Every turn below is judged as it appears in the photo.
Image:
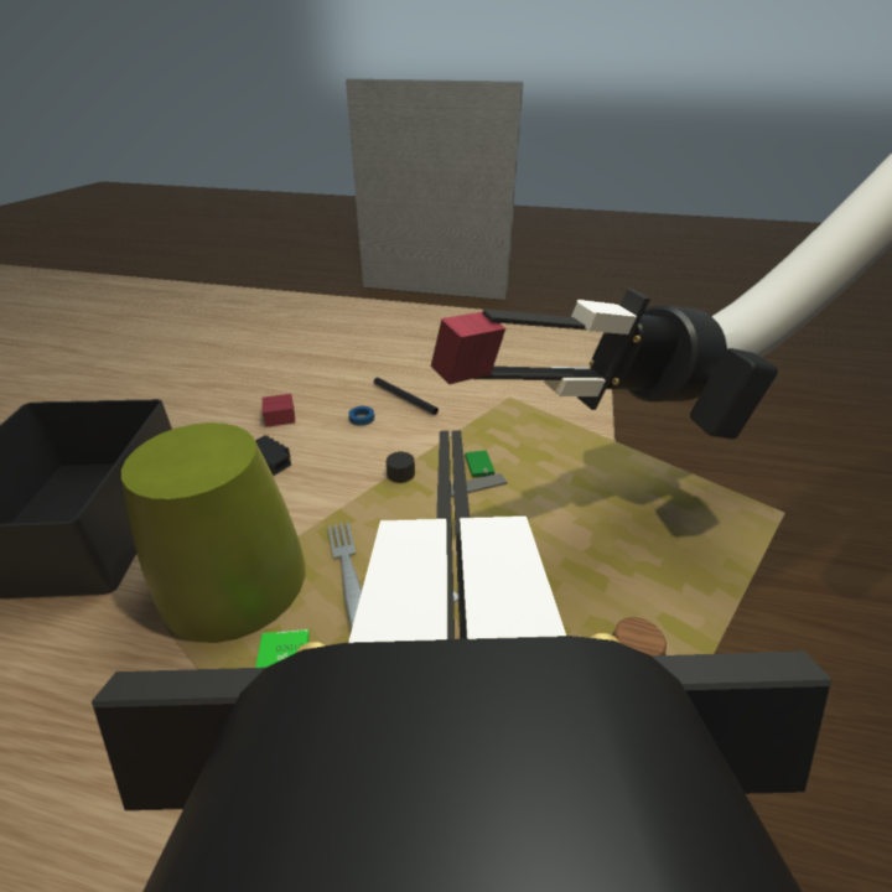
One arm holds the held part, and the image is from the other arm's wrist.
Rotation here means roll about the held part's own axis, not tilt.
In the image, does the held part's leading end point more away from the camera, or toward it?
toward
